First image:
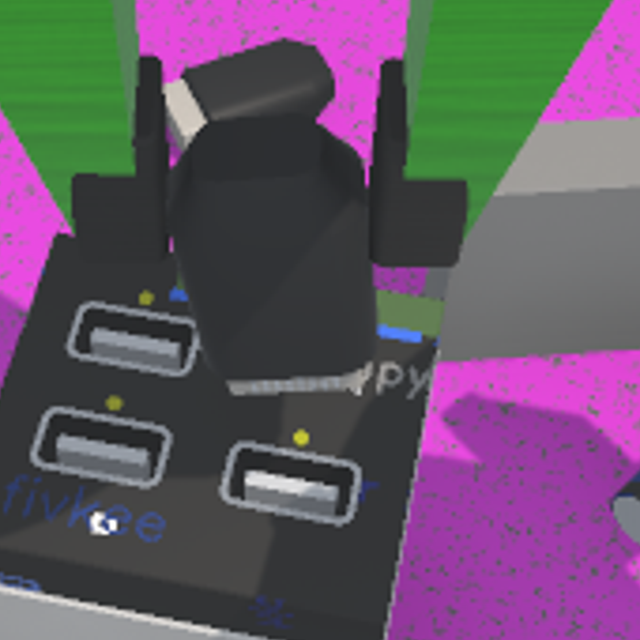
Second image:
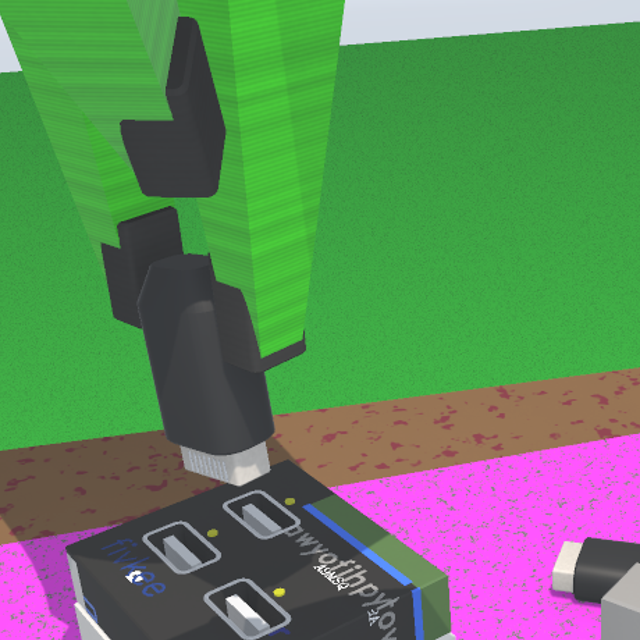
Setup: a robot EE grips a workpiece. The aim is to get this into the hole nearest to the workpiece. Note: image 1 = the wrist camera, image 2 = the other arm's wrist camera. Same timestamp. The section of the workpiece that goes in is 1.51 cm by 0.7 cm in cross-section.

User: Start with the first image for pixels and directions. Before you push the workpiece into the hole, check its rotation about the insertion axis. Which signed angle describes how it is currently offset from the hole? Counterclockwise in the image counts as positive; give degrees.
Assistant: +11°

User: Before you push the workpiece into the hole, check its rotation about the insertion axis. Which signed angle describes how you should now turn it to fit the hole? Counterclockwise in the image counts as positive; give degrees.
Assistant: -11°

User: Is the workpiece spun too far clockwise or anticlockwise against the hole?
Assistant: anticlockwise

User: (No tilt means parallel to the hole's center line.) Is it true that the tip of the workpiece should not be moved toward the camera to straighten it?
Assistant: Yes

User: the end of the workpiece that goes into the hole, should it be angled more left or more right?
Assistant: left

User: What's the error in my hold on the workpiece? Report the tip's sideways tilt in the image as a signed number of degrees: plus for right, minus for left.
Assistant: 7°
